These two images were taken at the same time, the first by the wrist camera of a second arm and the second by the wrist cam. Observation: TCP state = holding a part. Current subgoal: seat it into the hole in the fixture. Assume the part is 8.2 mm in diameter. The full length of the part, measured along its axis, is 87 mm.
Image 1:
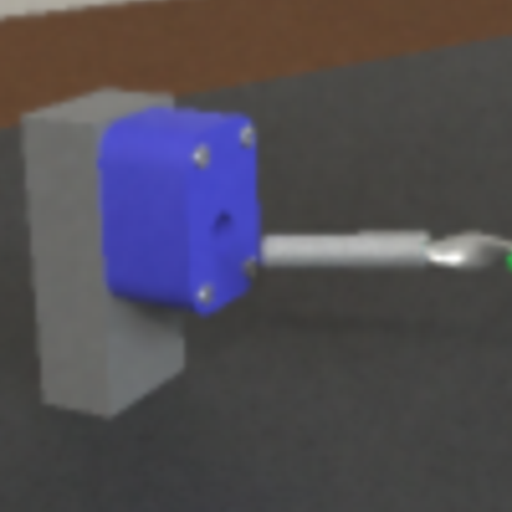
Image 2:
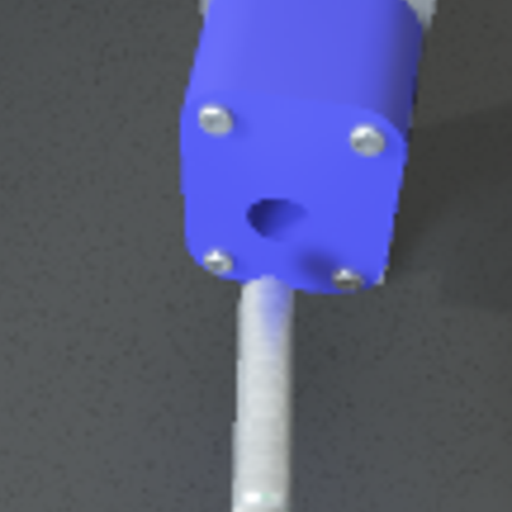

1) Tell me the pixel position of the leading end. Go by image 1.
(265, 252)
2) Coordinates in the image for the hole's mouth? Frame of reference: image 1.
(222, 234)
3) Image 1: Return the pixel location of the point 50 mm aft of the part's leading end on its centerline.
(475, 251)
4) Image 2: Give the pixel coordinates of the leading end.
(267, 291)
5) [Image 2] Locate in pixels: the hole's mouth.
(280, 220)
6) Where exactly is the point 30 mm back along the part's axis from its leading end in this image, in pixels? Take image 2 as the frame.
(263, 455)
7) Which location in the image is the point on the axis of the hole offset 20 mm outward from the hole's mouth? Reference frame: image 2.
(259, 327)
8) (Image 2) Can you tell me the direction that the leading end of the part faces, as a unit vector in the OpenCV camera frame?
[0.02, -0.83, 0.56]
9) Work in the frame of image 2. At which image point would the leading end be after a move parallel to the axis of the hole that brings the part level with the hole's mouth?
(279, 232)
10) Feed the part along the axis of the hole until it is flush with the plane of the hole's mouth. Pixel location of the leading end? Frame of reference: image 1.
(222, 246)
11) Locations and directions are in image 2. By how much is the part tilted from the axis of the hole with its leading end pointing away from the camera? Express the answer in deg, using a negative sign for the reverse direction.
7
